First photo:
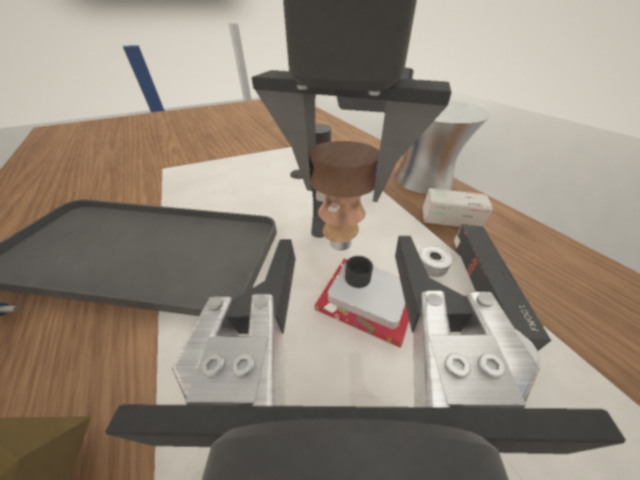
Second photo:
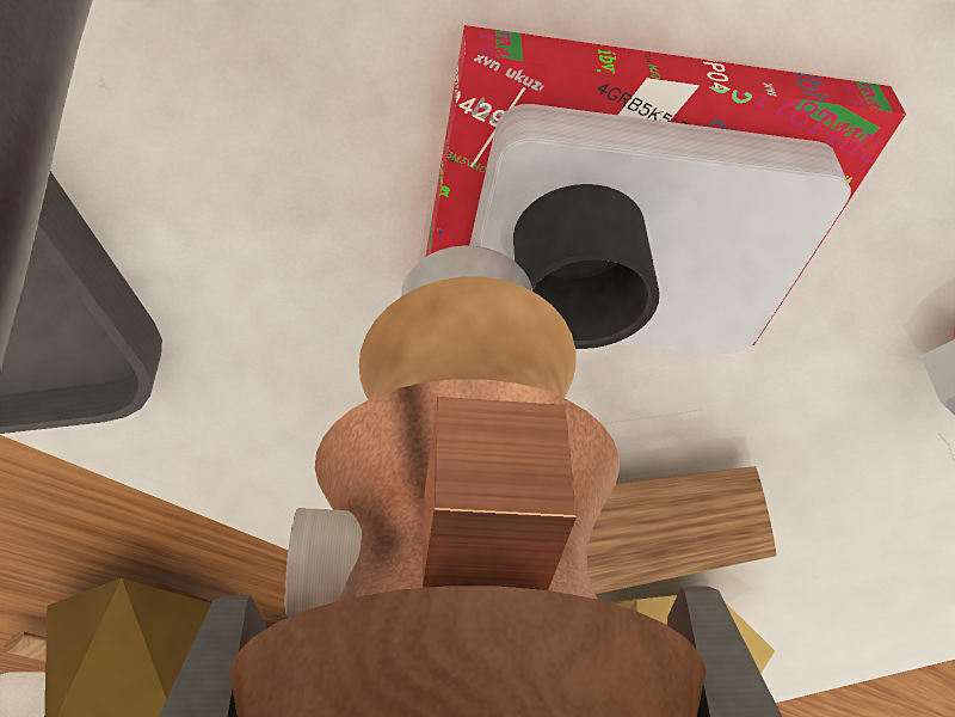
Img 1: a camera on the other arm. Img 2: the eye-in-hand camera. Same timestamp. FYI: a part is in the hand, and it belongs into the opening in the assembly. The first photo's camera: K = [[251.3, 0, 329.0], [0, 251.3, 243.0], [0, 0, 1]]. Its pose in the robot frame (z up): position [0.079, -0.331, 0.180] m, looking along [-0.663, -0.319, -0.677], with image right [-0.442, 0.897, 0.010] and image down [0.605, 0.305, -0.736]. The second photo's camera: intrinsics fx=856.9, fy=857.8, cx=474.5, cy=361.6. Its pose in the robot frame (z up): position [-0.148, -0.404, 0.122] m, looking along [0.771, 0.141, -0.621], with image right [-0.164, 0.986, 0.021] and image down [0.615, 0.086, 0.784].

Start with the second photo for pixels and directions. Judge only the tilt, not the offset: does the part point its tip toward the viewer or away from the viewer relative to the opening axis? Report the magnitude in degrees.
3° away
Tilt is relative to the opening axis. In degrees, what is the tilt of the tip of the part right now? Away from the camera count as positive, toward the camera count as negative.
+3°
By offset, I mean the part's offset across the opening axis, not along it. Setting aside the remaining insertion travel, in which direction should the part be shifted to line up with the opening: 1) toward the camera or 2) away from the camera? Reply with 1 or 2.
2
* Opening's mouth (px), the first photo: (359, 265)
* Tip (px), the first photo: (340, 243)
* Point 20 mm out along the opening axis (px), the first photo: (361, 246)
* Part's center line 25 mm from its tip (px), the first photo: (341, 218)
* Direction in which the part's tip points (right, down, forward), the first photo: [-0.01, 0.77, 0.64]
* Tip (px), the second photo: (466, 293)
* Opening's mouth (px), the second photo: (588, 304)
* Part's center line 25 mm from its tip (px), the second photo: (467, 438)
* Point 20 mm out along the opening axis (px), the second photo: (602, 409)
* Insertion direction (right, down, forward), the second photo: [-0.02, -0.78, 0.62]
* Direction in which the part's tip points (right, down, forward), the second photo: [-0.01, -0.75, 0.66]
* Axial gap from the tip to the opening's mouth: 8 mm
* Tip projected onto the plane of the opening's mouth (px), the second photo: (466, 253)
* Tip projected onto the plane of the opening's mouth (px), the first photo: (340, 250)
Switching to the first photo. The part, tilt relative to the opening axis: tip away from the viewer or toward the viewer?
Toward
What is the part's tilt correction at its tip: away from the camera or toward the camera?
The tip needs 3° away from the camera.
